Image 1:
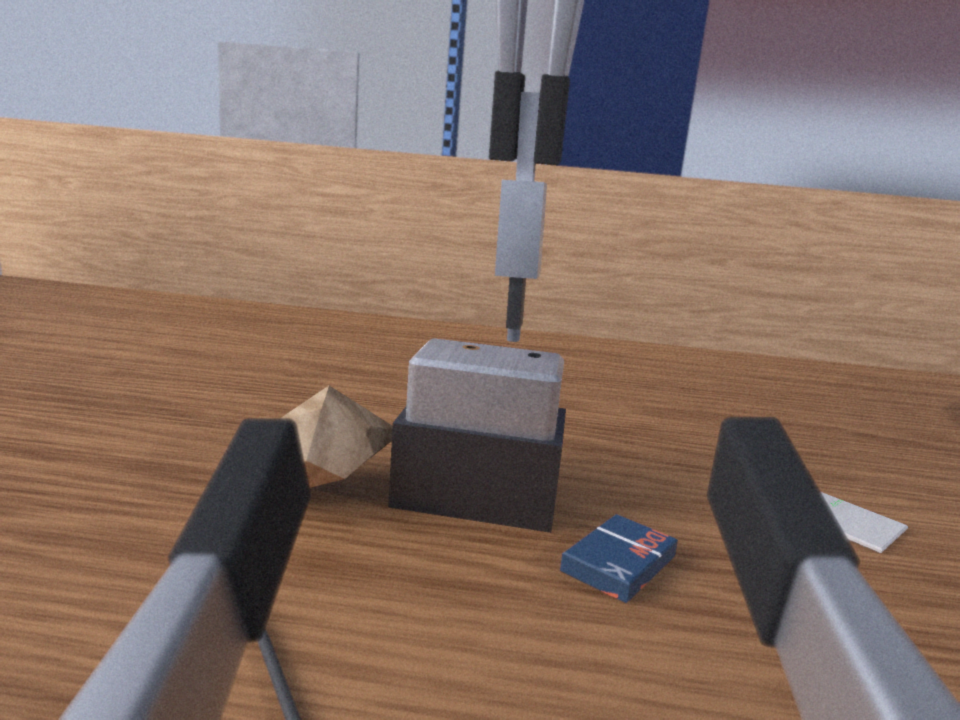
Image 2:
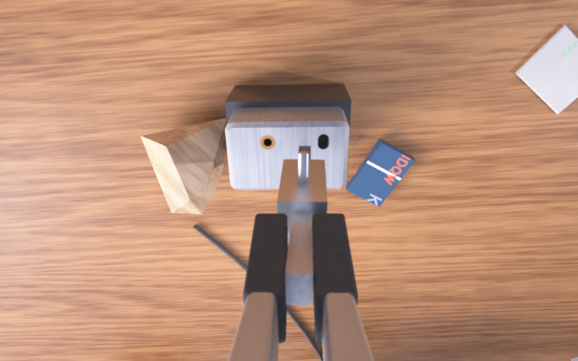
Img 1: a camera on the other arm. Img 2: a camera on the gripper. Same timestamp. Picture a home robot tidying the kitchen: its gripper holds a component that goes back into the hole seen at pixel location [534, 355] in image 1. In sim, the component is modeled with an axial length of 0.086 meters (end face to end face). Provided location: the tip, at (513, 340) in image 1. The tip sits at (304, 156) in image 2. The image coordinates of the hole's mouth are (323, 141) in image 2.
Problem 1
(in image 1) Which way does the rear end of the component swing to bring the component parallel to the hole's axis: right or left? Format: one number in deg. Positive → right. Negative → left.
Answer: 2
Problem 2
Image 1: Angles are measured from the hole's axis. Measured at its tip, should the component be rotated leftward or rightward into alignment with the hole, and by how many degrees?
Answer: Leftward, 2°
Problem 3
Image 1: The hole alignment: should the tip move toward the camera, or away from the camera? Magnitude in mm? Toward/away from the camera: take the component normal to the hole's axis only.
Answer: 4 mm away
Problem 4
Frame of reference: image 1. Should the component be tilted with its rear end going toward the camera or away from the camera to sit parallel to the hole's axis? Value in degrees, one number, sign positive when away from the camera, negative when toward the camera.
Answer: -3
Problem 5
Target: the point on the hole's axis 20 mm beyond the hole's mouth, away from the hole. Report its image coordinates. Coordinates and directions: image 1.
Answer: (540, 303)
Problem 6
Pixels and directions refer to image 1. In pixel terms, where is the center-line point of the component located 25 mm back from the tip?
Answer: (518, 272)
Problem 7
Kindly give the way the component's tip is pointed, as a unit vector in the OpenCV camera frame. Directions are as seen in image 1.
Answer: [-0.06, 0.97, 0.23]
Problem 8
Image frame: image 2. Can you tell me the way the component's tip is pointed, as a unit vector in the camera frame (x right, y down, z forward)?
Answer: [0.06, -0.41, 0.91]
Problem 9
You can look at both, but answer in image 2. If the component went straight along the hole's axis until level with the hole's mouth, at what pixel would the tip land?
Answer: (304, 151)
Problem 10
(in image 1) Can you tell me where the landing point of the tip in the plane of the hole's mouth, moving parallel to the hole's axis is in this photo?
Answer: (511, 355)
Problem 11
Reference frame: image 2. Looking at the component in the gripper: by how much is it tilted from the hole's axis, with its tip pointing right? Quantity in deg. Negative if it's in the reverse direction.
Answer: 1
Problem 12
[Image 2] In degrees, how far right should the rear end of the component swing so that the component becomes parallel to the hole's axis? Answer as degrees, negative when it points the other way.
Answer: 1
